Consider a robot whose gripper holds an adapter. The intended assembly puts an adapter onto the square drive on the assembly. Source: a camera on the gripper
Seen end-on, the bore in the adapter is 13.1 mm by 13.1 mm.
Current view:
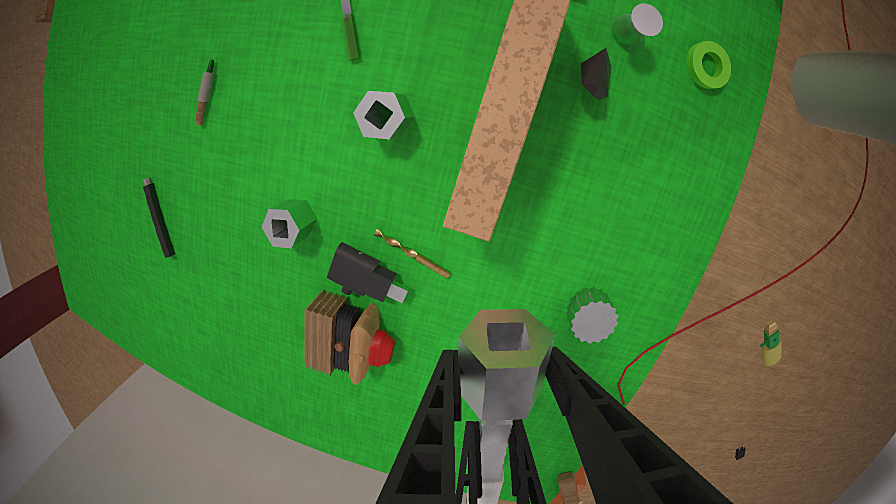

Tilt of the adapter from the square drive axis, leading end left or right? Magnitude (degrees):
0.0 deg
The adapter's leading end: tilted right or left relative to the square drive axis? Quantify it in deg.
0.0 deg
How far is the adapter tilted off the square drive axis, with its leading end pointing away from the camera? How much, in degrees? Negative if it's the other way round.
0.0
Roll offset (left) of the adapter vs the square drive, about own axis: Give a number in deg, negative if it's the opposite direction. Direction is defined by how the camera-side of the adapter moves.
0.0
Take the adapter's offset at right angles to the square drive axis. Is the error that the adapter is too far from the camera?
No
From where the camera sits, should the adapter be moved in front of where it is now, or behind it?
behind
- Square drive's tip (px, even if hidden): [496, 410]
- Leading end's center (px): [500, 390]
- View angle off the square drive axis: 35.8 deg
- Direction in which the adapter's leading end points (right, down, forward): [0.01, 0.86, 0.50]
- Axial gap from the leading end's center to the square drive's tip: 17.7 mm
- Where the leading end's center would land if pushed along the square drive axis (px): [496, 417]
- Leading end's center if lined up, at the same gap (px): [500, 383]
